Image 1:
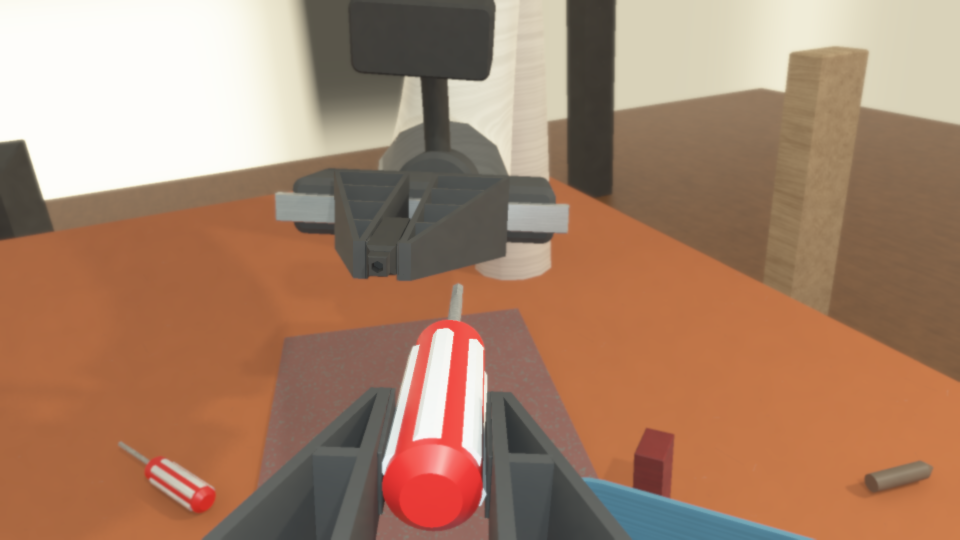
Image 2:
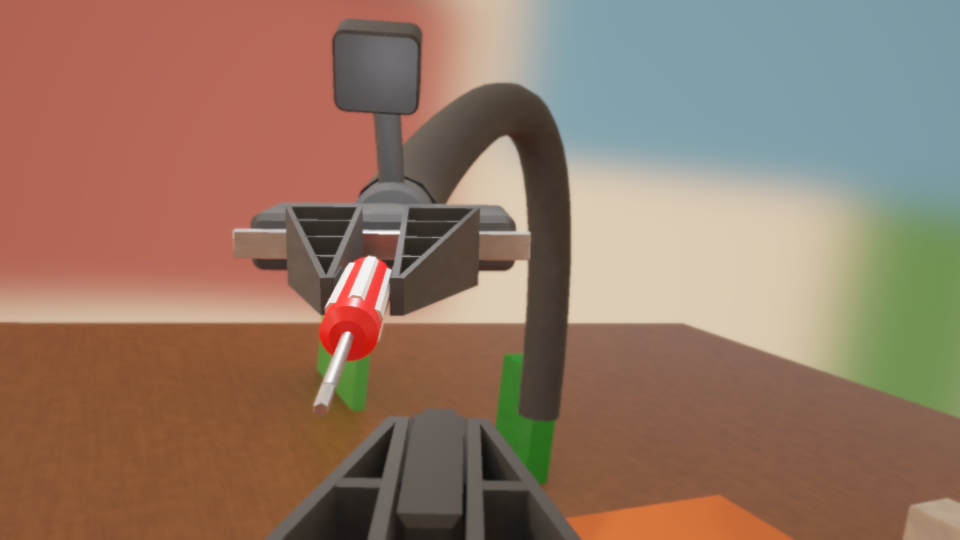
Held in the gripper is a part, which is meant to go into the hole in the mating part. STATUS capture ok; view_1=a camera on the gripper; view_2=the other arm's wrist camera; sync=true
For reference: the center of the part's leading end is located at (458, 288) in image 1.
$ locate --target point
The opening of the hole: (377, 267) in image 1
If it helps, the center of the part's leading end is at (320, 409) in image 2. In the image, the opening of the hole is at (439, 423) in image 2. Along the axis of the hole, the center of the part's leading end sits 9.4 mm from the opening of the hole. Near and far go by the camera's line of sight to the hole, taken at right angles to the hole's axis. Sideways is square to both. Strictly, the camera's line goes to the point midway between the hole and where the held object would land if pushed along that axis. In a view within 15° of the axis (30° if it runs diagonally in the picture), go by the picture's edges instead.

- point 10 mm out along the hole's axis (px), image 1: (370, 278)
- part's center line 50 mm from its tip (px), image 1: (448, 363)
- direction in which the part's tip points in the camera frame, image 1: [0.01, -0.29, 0.96]
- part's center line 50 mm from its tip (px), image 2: (351, 326)
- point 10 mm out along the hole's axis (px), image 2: (441, 402)
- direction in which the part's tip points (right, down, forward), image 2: [0.04, 0.26, -0.97]
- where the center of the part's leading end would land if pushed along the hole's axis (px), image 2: (310, 430)
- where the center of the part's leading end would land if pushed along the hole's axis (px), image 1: (460, 277)
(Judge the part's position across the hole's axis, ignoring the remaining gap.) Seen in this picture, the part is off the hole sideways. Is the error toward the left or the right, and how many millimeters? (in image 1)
Toward the right, 24 mm
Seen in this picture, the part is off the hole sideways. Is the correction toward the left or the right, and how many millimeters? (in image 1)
Toward the left, 24 mm
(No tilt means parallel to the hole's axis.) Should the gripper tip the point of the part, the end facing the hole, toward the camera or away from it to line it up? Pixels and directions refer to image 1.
Toward the camera
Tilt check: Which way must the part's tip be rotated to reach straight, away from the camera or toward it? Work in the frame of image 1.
The tip must be rotated 3° toward the camera.
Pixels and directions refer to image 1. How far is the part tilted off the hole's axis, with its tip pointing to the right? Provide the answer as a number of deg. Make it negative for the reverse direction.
-1
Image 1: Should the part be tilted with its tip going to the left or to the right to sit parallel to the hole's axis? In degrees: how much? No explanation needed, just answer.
right, 1 deg
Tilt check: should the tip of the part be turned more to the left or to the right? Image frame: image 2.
left
